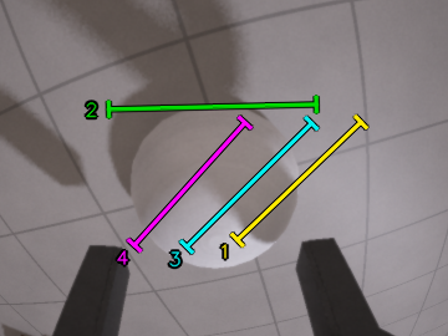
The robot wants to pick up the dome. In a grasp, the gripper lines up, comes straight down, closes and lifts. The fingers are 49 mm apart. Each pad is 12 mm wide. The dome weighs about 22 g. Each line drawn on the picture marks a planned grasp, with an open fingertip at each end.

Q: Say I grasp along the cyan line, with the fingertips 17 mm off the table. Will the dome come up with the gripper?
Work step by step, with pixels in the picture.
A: Open fingertips: (186, 246) and (311, 123)
Way in: a finger hits the dome at (186, 260).
Answer: No
